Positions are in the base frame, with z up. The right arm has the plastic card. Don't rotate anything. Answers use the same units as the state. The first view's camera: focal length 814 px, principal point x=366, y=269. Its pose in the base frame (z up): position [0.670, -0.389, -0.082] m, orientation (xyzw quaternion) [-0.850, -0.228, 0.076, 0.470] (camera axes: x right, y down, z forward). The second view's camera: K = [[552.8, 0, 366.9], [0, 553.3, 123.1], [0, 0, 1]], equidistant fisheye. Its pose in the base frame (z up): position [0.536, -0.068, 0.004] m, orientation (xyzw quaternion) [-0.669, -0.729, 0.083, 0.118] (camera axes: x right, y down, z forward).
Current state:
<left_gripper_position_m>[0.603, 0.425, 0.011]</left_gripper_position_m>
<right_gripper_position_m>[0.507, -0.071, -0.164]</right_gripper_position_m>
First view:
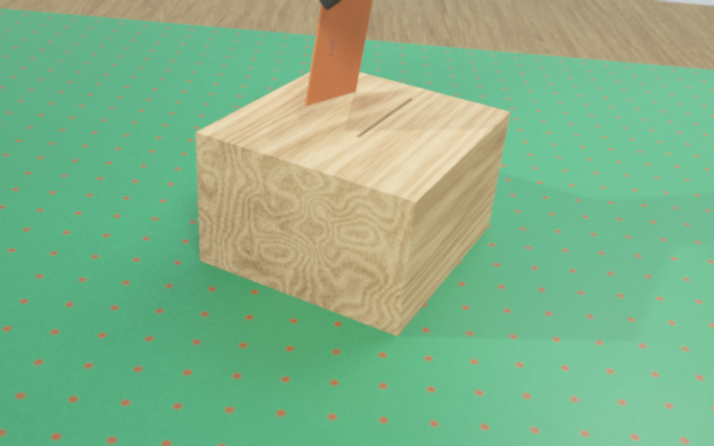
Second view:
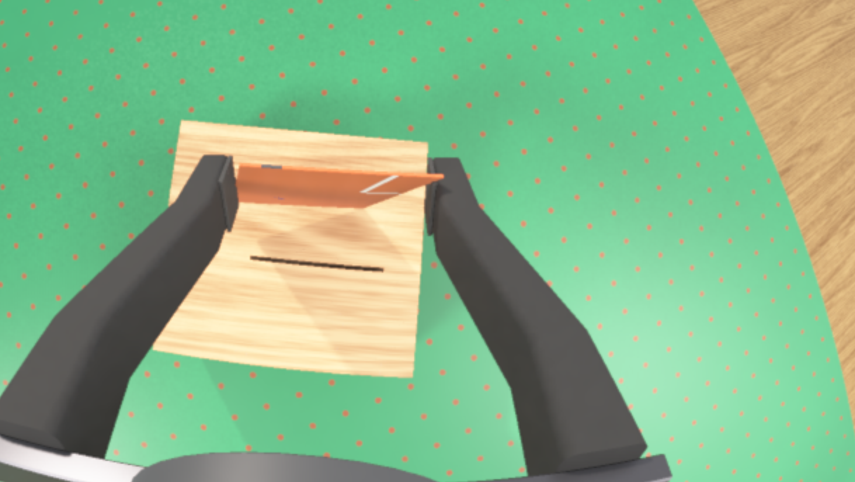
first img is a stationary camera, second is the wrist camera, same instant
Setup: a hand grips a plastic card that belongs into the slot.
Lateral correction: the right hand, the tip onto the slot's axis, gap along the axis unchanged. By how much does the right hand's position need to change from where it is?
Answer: [0.023, 0.009, 0.000]
